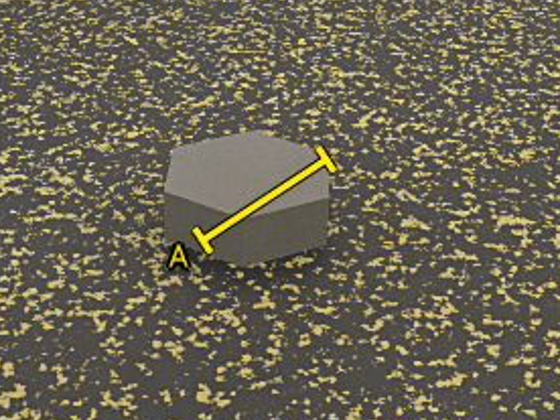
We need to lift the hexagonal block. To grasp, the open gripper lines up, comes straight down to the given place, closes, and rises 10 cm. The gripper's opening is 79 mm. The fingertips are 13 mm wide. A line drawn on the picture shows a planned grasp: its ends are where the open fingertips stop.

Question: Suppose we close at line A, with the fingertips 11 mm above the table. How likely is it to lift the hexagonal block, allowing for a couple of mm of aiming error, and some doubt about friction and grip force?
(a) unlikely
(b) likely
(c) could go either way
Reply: b
